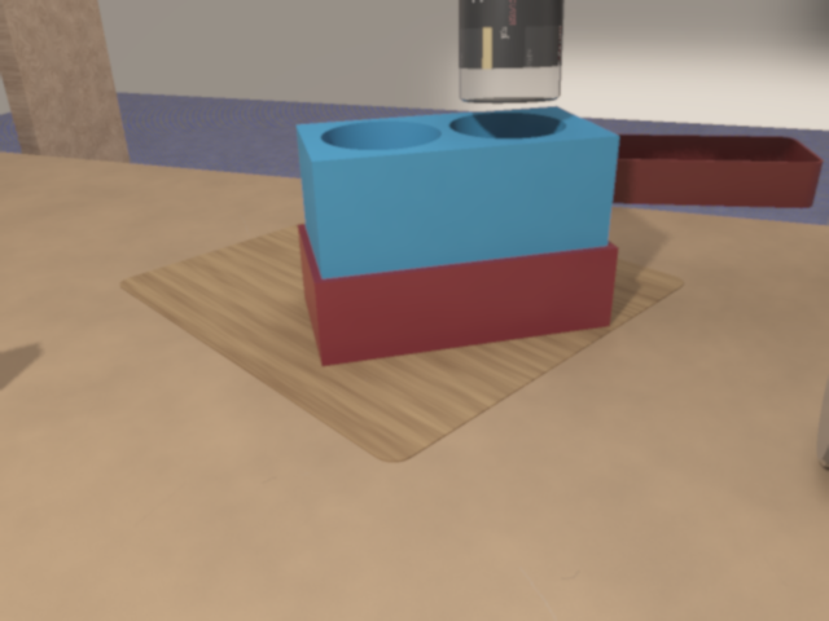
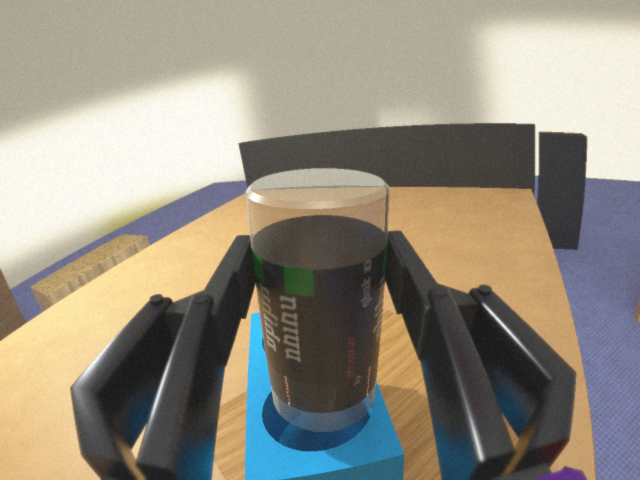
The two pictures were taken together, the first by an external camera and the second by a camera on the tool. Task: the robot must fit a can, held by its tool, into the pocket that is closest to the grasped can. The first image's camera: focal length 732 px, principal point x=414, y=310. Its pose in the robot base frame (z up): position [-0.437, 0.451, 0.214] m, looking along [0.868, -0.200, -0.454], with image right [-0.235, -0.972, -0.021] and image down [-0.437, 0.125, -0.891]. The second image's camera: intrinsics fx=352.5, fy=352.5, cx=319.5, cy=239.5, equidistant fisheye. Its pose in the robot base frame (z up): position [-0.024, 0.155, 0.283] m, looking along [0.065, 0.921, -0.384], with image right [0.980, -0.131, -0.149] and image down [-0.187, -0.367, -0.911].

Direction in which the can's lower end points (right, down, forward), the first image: [0.03, 0.94, 0.34]
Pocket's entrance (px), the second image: x=316, y=406
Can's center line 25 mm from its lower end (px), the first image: x=510, y=54
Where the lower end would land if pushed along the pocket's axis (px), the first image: x=508, y=122
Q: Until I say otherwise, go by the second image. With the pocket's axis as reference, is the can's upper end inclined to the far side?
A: No
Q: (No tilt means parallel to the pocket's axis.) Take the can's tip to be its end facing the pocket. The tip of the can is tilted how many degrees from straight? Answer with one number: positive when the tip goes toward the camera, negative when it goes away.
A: -2°
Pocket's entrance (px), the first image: x=507, y=124
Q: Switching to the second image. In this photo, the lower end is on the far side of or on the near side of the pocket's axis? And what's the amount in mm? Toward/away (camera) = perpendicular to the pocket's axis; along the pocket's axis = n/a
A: Near side, 3.2 mm
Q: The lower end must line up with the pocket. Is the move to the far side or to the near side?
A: Far side
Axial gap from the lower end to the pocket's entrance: 12.8 mm
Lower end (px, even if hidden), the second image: x=323, y=394
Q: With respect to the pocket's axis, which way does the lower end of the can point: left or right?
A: Left
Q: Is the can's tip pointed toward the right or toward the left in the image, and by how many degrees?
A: Toward the left, 7°
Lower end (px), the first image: x=509, y=100
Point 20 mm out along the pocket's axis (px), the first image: x=508, y=89
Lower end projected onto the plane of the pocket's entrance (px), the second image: x=326, y=407
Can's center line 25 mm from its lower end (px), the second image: x=322, y=363
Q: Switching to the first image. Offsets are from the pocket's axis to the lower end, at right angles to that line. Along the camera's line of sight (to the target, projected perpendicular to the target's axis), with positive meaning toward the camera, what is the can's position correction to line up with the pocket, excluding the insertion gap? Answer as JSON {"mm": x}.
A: {"mm": 6.6}
